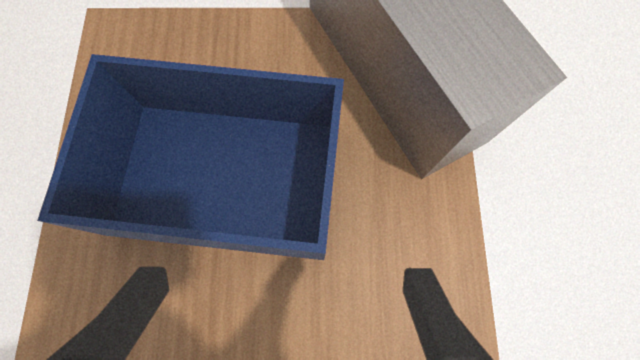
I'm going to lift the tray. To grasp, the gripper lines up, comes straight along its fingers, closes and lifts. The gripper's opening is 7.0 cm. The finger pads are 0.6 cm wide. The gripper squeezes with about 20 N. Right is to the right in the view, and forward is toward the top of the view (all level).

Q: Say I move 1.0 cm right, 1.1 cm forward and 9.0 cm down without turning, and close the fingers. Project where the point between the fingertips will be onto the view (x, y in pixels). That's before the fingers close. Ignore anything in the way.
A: [319, 260]

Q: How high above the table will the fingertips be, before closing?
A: 1.9 cm

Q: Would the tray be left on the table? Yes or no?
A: Yes

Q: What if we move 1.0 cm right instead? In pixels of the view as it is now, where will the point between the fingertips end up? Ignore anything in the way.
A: [320, 280]

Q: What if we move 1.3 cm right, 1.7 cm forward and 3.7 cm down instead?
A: [325, 238]

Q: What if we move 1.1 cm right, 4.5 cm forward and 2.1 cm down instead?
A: [321, 159]
